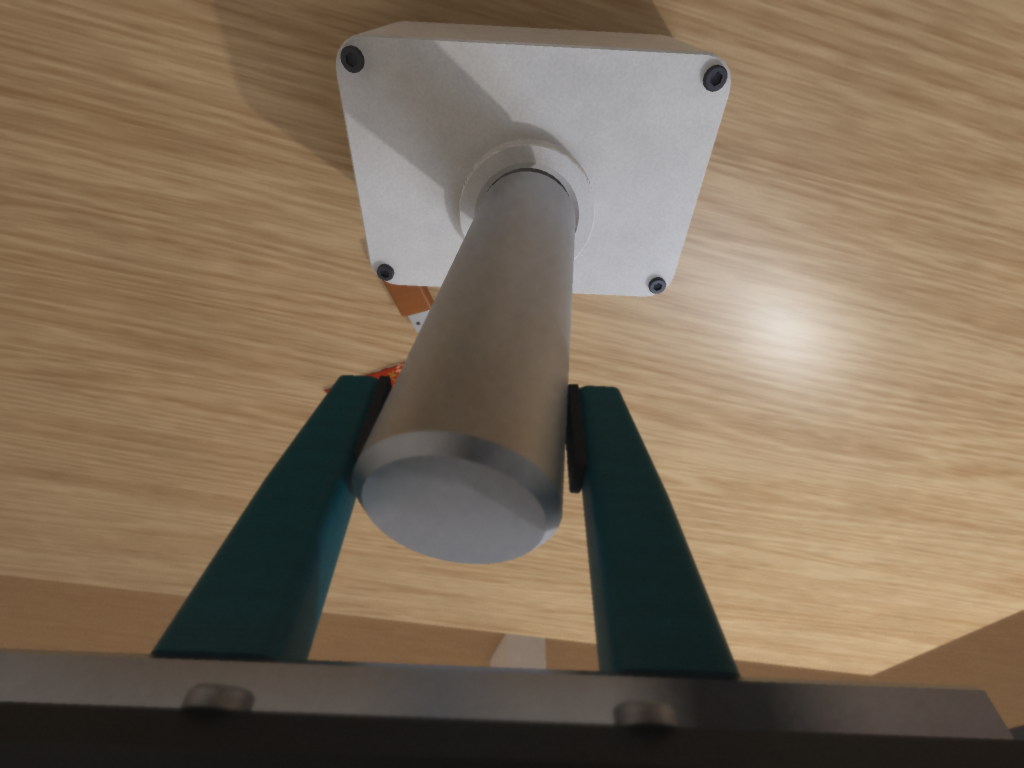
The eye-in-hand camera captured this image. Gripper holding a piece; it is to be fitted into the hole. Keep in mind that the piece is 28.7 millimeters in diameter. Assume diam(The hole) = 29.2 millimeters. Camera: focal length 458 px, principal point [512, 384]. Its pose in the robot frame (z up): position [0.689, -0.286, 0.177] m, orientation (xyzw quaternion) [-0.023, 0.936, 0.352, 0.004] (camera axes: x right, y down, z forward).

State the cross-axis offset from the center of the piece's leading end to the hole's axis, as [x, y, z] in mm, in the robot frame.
[0.1, 3.0, 0.0]
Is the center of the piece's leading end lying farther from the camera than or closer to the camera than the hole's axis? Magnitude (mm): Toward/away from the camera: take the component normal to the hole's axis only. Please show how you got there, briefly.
Tip at [527, 220], hole at [526, 218]
Gap along the axis ≈ 8.9 mm
Pushed straight in, it lands at [527, 208]
Its miss has a component of 9.3 px closer to the camera
Scale that way ≈ 3.15 px/mm
Offset = 9.3 / 3.15 = 3.0 mm
=> 3.0 mm closer
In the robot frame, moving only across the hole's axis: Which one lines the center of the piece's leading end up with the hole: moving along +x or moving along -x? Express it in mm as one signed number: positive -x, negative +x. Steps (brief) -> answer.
Move right ≈ -0.3 mm, along [-1.00, -0.07, 0.00]
Move farther from the camera ≈ 3.0 mm, along [-0.07, 1.00, 0.00]
x: -0.3 × -1.0 + 3.0 × -0.07 = 0.1 mm
=> -0.1
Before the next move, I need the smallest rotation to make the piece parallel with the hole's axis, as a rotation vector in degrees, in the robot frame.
[0, -6, 0]
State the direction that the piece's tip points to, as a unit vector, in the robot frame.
[-0.10, 0.00, -1.00]
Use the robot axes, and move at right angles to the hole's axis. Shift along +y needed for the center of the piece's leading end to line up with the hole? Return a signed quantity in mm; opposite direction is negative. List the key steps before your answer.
Move right ≈ -0.3 mm, along [-1.00, -0.07, 0.00]
Move farther from the camera ≈ 3.0 mm, along [-0.07, 1.00, 0.00]
y: -0.3 × -0.07 + 3.0 × 1.0 = 3.0 mm
=> 3.0
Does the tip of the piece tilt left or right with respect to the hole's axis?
right
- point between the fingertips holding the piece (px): [479, 394]
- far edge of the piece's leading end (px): [527, 258]
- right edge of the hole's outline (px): [572, 217]
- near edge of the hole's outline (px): [526, 169]
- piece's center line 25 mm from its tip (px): [518, 257]
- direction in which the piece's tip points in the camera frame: [0.12, -0.65, 0.75]
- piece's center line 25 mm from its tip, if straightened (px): [527, 257]
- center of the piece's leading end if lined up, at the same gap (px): [526, 229]
